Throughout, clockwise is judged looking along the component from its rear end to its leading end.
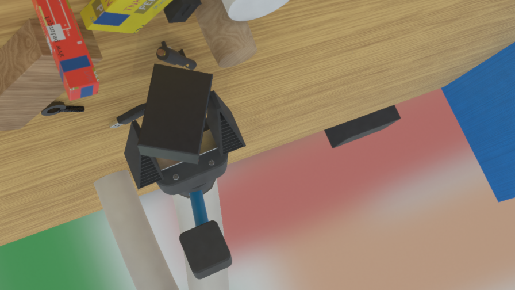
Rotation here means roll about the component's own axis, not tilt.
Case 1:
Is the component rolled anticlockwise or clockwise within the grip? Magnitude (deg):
31.6 deg anticlockwise
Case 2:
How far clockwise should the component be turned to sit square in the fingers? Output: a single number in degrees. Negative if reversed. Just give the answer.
31.6
